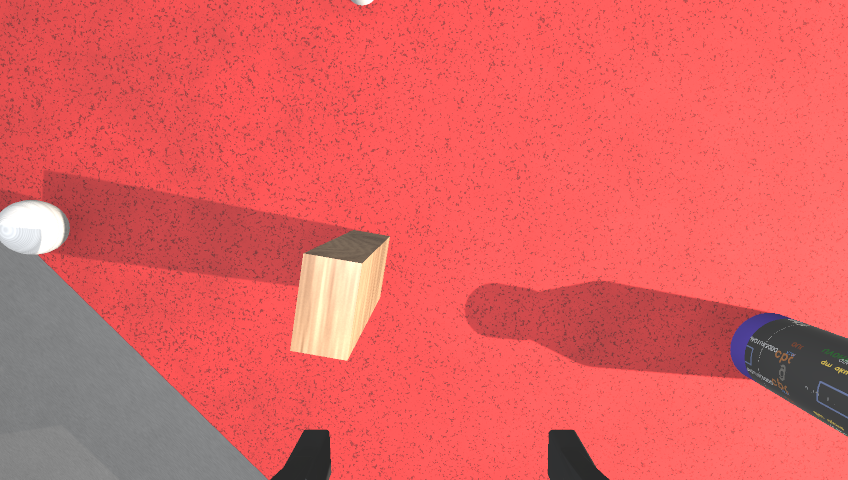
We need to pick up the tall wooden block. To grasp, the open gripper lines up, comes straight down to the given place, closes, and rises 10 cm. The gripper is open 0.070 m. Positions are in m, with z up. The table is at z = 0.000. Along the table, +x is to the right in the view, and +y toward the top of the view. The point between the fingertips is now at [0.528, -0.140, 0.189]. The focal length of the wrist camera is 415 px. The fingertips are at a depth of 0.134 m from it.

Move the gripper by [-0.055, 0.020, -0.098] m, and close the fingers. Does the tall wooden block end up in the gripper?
Yes.
